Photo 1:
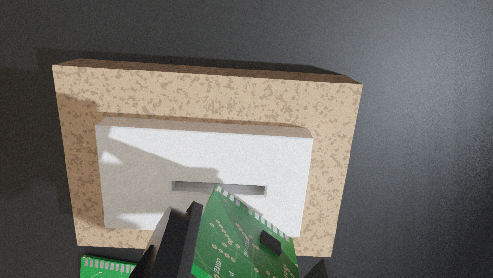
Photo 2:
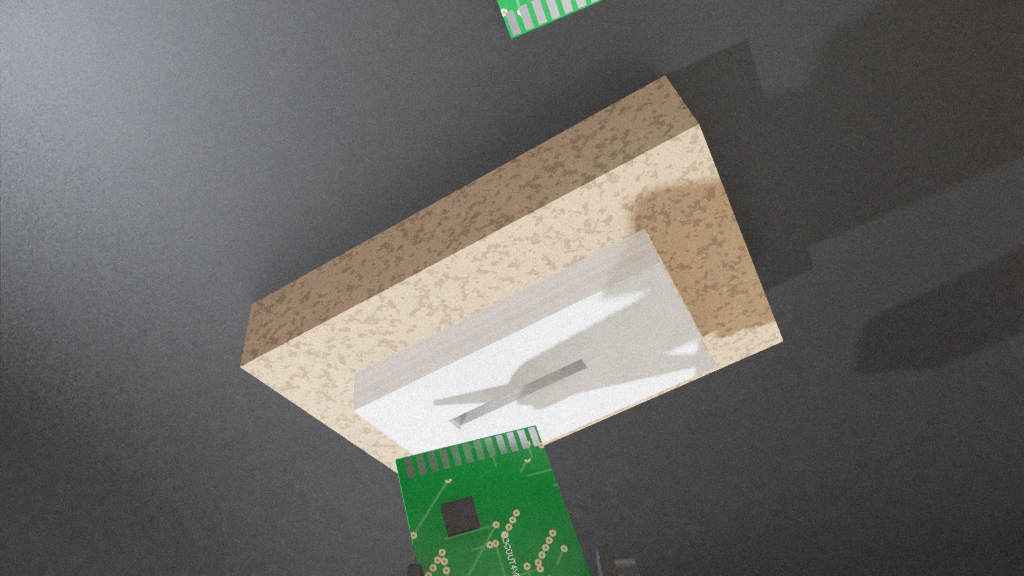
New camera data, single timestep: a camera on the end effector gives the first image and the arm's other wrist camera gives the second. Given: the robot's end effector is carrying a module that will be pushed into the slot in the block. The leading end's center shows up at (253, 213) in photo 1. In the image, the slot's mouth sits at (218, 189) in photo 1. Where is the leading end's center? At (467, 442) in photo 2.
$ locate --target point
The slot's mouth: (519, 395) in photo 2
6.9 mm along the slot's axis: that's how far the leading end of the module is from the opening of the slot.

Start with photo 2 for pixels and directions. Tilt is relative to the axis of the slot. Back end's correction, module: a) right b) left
b

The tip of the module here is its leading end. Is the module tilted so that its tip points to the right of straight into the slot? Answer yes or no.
no

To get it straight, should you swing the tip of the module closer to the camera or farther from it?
farther

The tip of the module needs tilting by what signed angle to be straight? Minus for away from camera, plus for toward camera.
-8.1°

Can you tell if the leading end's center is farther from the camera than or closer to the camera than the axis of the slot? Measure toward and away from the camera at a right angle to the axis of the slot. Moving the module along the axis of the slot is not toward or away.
Farther

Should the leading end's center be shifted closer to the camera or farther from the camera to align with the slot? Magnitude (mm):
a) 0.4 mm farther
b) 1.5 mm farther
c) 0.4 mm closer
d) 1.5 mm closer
d

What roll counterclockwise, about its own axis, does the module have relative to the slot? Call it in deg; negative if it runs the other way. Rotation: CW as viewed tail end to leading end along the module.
-32.4

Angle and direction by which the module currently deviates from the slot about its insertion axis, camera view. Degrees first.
32.4° clockwise
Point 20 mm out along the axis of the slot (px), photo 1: (211, 233)
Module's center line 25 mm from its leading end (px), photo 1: (248, 265)
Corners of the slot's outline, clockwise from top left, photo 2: (452, 420), (581, 361), (588, 370), (461, 428)
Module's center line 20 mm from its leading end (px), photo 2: (500, 557)
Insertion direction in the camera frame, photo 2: [-0.16, -0.68, 0.72]
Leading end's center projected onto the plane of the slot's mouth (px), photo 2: (463, 410)
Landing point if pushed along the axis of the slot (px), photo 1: (252, 200)
